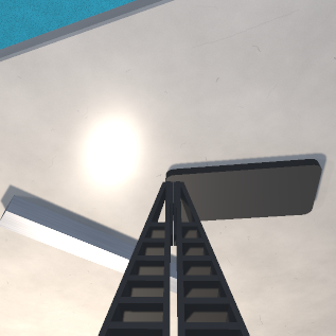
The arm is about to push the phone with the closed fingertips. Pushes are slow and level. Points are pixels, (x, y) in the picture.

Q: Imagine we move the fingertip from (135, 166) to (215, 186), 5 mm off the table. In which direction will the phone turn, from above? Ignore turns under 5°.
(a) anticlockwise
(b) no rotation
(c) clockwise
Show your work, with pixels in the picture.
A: In the picture, it goes mostly right.
The center of mass is at (240, 192).
The push's line passes through the center of mass.
Pushing right, through the center of mass, slides it with almost no turn.
Answer: b
